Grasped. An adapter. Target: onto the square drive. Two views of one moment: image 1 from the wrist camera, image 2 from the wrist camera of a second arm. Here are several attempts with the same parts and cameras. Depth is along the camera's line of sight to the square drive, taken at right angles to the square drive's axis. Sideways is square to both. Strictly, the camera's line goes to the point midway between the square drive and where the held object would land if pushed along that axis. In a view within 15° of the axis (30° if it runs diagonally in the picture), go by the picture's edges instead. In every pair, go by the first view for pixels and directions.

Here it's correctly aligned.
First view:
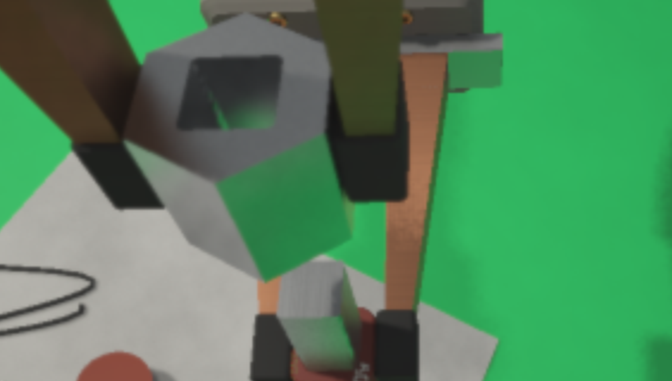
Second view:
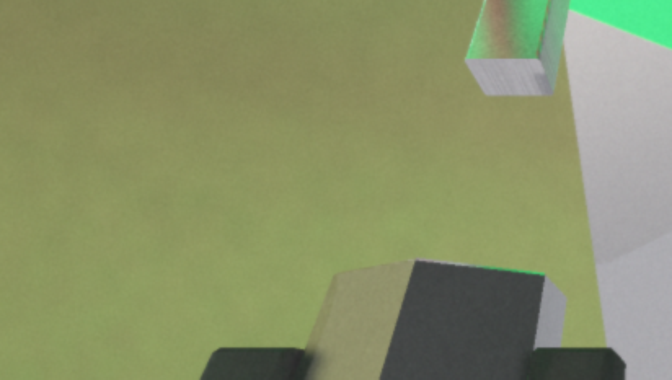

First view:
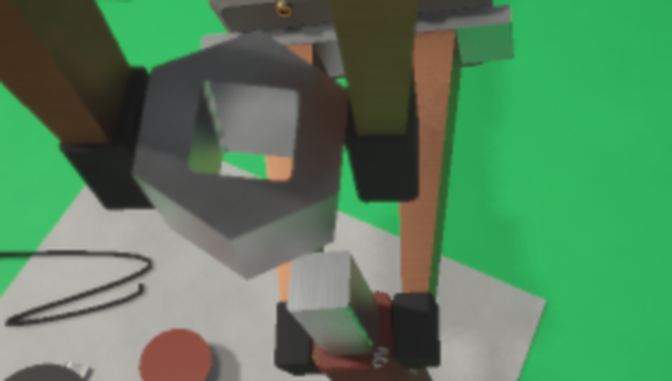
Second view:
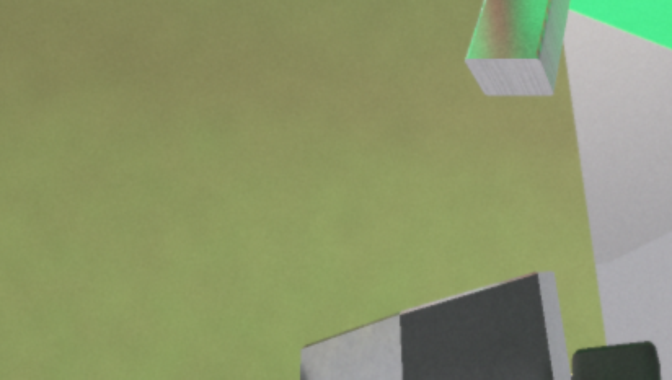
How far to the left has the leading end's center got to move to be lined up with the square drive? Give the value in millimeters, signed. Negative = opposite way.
-1.0

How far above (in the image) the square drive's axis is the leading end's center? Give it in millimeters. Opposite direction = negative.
1.2

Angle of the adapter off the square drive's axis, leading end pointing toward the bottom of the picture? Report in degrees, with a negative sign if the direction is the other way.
-12

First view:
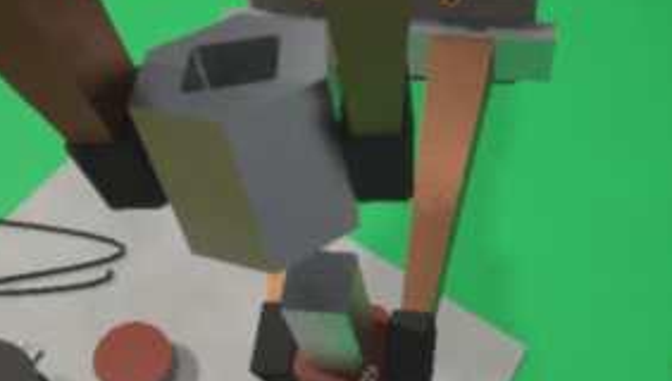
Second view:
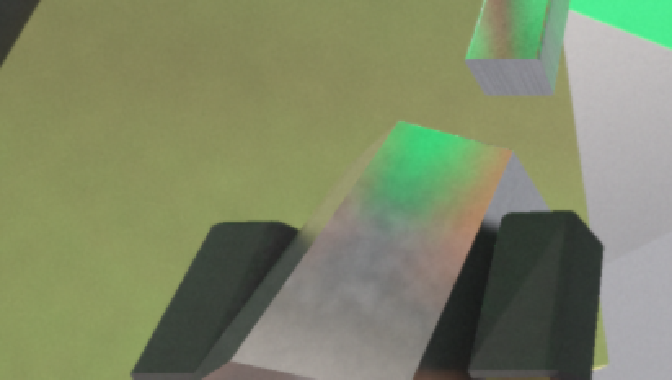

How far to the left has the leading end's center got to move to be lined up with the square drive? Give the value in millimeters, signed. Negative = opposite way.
-2.0

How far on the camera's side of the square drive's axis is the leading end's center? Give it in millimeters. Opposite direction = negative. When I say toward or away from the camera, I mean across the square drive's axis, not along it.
-3.7

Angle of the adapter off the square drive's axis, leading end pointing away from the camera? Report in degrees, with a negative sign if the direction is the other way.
-16

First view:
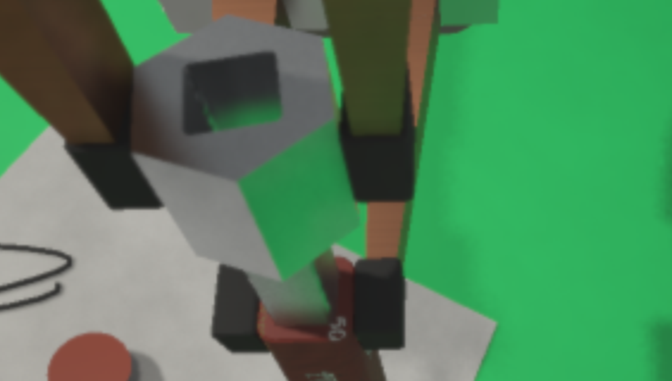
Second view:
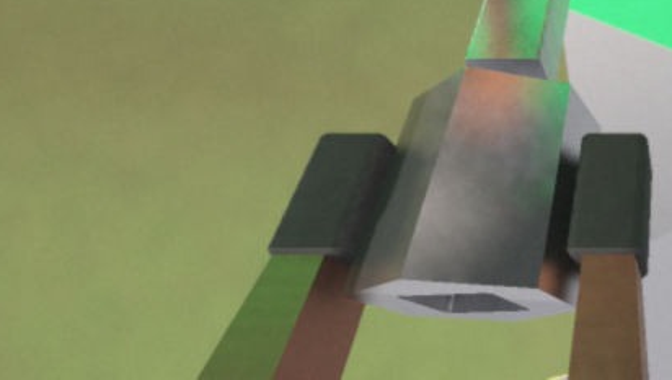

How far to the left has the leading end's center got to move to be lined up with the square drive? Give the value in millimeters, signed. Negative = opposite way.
1.4

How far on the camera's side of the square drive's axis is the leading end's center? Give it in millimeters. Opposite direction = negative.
0.7

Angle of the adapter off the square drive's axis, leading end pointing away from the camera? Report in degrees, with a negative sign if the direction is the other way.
0

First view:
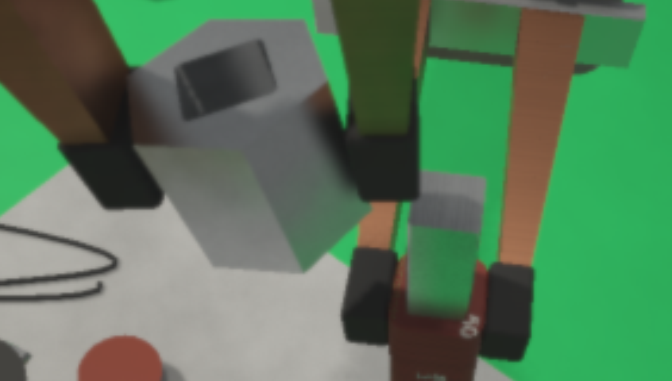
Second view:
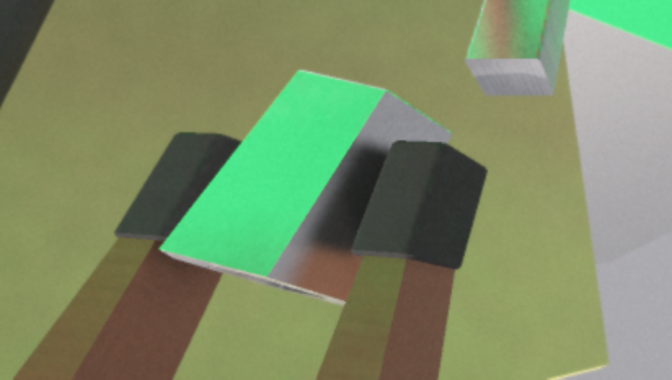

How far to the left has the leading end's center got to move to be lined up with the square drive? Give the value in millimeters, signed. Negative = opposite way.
-27.4

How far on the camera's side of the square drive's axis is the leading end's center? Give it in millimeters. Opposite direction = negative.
2.3

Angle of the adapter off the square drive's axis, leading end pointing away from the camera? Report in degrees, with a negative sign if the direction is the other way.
-2
